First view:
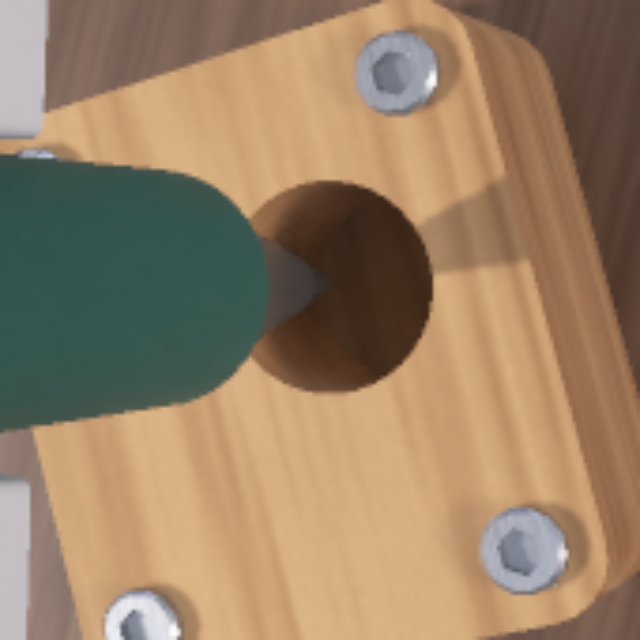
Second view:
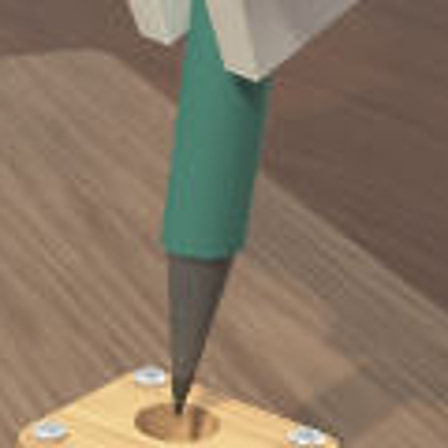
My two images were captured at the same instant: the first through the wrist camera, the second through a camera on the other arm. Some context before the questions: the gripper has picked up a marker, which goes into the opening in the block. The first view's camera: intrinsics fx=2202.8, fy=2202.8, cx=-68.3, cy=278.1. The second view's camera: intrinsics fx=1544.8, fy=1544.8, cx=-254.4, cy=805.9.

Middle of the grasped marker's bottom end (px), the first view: [320, 283]
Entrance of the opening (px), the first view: [326, 287]
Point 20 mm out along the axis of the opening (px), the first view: [234, 290]
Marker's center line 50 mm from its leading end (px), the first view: [31, 291]
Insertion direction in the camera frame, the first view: [0.46, -0.01, 0.89]
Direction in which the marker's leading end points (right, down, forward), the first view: [0.46, -0.01, 0.89]
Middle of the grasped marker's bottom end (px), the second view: [177, 414]
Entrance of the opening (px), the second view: [177, 422]
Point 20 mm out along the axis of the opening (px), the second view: [192, 320]
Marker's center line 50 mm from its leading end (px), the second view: [218, 137]
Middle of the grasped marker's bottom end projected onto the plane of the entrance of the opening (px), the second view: [176, 421]
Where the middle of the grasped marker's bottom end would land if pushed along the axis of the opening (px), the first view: [327, 283]

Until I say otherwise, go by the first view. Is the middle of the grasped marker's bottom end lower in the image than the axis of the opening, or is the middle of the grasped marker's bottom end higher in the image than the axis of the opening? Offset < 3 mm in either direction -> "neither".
neither

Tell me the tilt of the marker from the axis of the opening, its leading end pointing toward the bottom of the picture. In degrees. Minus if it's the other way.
0
